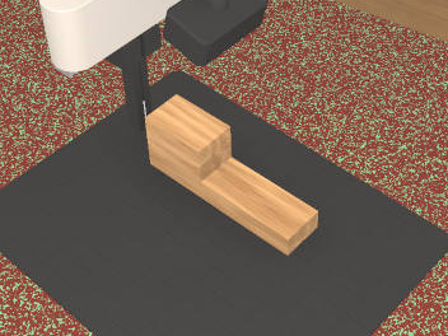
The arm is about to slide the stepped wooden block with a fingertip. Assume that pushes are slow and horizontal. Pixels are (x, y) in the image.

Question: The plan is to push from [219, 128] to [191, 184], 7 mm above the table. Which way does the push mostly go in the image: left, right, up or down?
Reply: down

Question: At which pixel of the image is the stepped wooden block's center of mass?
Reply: [212, 165]

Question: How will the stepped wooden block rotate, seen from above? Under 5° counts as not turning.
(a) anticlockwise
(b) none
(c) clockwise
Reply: a
